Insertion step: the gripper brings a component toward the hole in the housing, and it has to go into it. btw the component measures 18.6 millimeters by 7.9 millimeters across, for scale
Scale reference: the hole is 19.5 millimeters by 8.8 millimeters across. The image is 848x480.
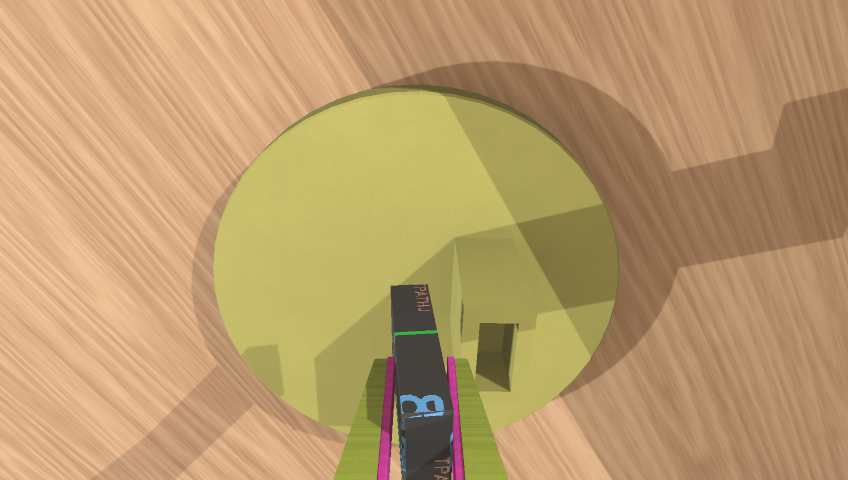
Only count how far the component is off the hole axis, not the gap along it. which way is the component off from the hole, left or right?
left
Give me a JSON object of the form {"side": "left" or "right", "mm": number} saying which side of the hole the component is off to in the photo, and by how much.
{"side": "left", "mm": 18.6}
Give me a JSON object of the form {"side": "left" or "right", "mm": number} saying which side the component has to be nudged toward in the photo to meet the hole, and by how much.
{"side": "right", "mm": 18.6}
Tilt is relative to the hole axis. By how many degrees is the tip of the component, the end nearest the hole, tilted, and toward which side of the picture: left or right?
5° to the left
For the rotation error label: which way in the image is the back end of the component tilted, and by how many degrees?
Right, 5°
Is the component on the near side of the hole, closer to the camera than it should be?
Yes
